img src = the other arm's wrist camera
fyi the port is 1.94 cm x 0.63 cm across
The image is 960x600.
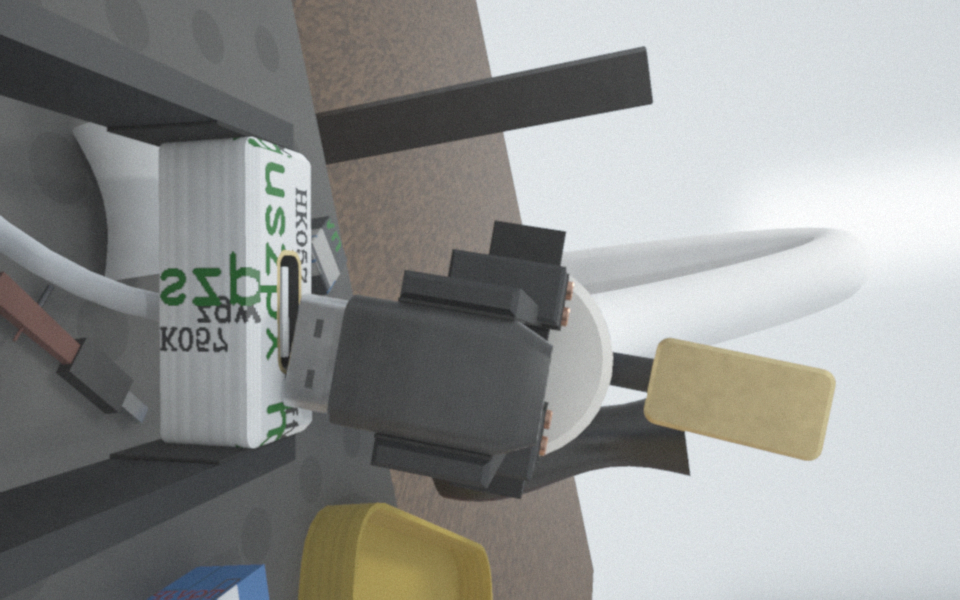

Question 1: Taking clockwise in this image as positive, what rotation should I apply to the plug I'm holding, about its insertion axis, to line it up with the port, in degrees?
-4°
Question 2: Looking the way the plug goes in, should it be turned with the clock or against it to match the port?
Against it
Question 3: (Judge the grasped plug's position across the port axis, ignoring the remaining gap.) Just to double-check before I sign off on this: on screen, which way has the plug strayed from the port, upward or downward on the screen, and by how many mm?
Downward, 6 mm
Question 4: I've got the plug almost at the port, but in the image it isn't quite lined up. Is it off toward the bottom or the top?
bottom
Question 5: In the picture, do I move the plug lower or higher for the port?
Move it higher in the picture.
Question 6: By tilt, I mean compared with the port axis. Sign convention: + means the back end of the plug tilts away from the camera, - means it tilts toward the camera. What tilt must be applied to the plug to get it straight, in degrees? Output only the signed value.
-9
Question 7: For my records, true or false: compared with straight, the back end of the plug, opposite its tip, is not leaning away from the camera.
False
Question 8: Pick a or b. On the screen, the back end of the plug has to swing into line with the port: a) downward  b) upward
b
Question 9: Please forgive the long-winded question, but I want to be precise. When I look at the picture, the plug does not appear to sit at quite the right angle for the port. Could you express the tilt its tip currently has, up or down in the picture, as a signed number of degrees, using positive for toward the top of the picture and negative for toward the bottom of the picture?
+9°
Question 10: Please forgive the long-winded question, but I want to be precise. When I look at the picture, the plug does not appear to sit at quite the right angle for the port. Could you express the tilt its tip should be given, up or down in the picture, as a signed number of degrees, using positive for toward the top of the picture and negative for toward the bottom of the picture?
-9°
